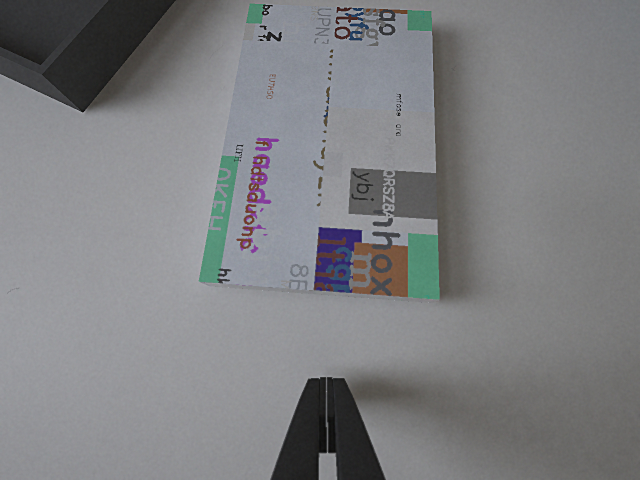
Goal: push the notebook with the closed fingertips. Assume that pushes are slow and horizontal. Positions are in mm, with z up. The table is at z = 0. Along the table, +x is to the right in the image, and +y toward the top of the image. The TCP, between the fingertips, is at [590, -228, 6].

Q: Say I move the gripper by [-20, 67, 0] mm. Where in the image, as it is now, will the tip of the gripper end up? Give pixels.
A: [280, 227]

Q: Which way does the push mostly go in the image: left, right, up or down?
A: up

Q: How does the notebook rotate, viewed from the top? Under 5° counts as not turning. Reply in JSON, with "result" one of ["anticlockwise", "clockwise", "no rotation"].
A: {"result": "clockwise"}
